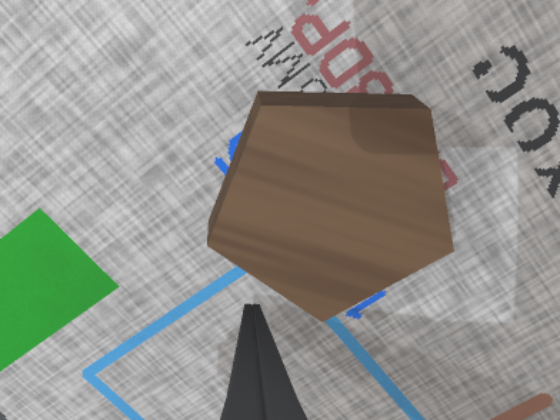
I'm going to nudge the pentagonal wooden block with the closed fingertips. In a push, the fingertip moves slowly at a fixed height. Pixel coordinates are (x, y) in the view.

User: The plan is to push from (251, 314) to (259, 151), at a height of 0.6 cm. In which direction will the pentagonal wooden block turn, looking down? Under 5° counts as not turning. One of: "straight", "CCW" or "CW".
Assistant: CW
